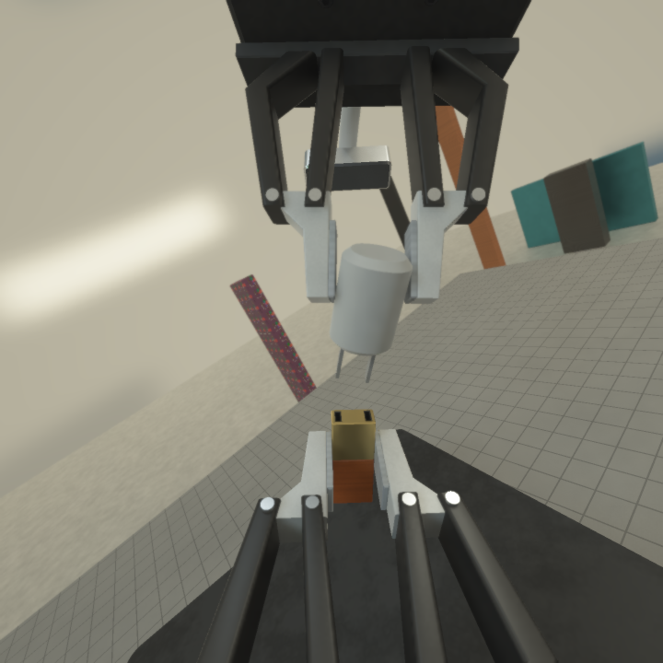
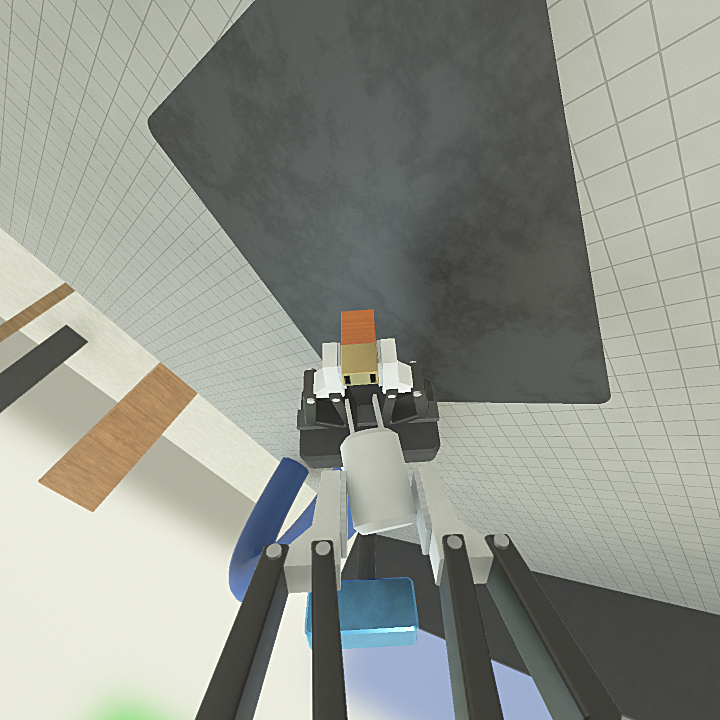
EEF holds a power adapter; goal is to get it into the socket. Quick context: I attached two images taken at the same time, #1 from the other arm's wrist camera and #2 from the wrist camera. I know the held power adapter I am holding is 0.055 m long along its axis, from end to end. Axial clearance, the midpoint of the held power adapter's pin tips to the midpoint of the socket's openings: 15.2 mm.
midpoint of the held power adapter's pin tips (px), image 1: (352, 376)
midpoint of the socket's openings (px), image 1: (352, 416)
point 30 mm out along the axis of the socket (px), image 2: (362, 435)
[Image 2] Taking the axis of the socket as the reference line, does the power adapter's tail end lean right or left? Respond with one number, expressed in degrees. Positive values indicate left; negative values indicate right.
-8.8
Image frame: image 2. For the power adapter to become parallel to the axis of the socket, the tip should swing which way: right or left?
right
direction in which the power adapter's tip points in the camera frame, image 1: [-0.15, 0.86, 0.49]
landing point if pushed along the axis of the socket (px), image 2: (359, 371)
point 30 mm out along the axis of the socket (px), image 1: (353, 351)
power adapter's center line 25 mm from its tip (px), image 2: (371, 452)
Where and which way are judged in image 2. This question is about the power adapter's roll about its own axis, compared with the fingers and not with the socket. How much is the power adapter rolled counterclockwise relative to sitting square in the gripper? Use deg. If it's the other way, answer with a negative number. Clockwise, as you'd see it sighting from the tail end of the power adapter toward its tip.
-0.7
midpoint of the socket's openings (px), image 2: (360, 379)
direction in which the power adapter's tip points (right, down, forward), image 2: [-0.20, -0.86, 0.47]
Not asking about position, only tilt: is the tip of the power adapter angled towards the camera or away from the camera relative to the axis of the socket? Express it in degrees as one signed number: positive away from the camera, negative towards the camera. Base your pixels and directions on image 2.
-9.2
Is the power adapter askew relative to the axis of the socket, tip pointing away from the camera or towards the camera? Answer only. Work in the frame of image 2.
towards
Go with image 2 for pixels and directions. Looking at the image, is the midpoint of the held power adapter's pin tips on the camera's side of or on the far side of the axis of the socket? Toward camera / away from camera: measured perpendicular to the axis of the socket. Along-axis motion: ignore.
camera's side
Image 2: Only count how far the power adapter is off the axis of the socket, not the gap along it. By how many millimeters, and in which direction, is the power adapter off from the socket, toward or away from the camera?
6.6 mm toward the camera
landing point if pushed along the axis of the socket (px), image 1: (351, 407)
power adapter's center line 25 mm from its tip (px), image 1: (362, 325)
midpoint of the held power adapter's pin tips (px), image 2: (360, 398)
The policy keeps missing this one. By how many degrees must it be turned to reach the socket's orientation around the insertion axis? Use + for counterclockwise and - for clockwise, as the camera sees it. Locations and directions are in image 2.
4.5°
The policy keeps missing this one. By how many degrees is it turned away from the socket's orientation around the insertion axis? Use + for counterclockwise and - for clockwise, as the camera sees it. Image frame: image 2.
-4.5°
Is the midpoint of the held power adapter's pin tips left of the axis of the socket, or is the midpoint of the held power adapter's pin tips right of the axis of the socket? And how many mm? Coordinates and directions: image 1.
0.6 mm left
